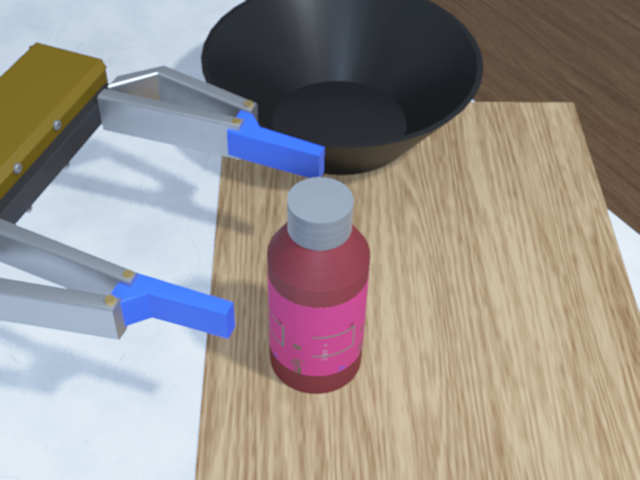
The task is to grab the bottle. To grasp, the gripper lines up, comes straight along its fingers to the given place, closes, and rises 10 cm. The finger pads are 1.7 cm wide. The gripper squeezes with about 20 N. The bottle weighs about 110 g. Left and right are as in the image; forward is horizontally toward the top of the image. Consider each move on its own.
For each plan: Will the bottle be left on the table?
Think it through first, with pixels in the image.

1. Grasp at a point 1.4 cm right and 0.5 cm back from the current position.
Open fingertips: (267, 325) and (347, 176)
Their height above the table: 7.6 cm
Way in: clear.
The fingers overlap it by 1.8 cm from their tips.
Width at the pads: 4.4 cm
Once gripped, the pads press on it about 15° from head-on.
Weight: about 110 g
Center of mass: (317, 295)
The pads can hold that.
Answer: No.

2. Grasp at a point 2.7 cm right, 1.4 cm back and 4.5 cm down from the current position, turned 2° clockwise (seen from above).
Open fingertips: (294, 401) and (374, 253)
Their height above the table: 3.1 cm
Way in: clear.
The fingers overlap it by 3.3 cm from their tips.
Width at the pads: 4.5 cm
Once gripped, the pads press on it head-on.
Weight: about 110 g
Center of mass: (317, 295)
The pads can hold that.
Answer: No.
